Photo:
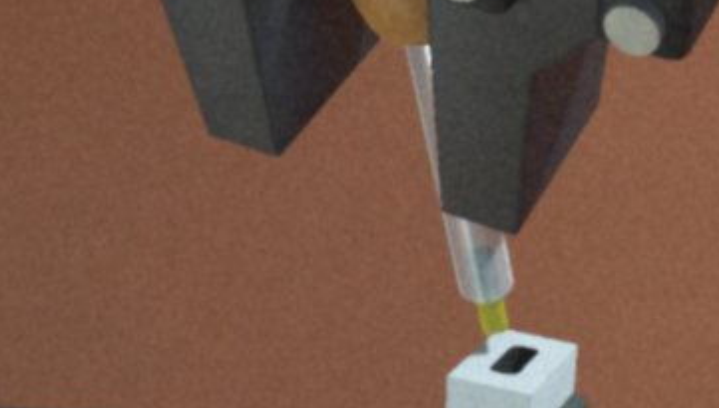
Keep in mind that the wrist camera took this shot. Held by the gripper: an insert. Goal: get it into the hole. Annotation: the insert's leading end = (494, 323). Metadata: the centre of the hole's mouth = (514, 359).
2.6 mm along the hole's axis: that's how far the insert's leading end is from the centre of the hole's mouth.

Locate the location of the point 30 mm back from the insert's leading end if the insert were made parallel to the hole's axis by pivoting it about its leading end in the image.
(508, 58)
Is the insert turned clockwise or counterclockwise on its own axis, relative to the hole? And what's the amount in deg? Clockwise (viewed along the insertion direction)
Counterclockwise, 28 deg
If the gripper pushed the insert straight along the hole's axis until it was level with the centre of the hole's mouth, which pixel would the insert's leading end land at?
(493, 344)
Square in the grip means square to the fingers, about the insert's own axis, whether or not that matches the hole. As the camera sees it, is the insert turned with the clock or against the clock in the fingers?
against
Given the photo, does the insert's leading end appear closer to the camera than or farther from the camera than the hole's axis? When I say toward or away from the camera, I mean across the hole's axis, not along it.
Farther
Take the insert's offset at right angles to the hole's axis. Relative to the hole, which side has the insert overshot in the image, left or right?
Left
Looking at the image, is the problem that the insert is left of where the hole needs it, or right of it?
It's left of it.
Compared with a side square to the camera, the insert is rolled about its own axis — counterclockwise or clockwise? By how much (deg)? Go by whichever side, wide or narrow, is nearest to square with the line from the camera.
0 deg
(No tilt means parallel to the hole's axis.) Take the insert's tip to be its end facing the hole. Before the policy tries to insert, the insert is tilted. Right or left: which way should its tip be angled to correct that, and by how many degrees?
Left, 14 degrees
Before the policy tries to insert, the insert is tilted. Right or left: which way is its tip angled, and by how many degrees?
Right, 14 degrees
